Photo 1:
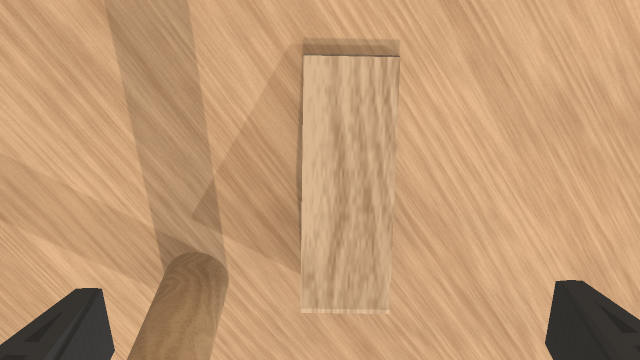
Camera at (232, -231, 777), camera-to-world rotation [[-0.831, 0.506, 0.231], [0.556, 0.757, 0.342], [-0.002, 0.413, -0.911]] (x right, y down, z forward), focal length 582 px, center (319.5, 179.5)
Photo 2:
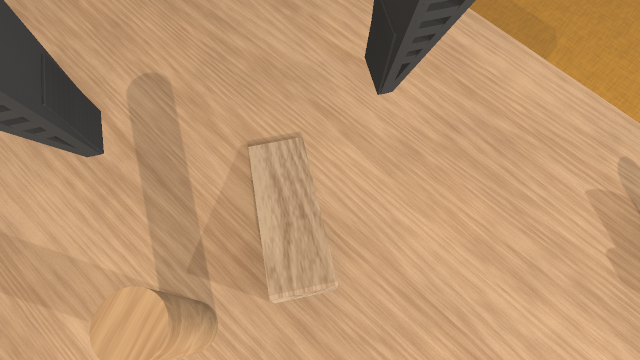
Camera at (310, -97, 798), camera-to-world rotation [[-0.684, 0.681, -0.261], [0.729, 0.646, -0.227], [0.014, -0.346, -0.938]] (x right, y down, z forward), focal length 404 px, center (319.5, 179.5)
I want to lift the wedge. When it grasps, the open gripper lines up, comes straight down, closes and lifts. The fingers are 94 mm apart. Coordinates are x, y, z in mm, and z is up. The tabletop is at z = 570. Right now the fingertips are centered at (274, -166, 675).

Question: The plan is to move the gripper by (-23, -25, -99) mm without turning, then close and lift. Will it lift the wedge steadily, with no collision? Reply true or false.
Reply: false

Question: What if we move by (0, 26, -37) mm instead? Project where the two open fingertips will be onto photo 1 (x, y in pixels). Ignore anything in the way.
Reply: (213, 299) and (541, 293)

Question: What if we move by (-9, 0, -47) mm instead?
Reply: (187, 200) and (518, 194)

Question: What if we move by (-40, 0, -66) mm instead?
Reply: (280, 122) and (594, 116)

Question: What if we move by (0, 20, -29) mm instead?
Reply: (194, 303) and (543, 297)
